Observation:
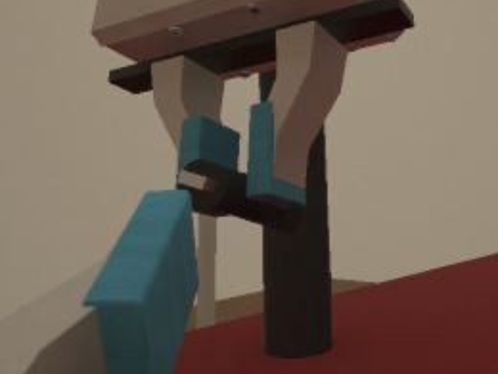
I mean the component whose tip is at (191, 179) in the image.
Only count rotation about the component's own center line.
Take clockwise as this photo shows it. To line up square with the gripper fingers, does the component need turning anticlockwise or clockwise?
anticlockwise

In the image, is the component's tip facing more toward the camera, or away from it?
toward
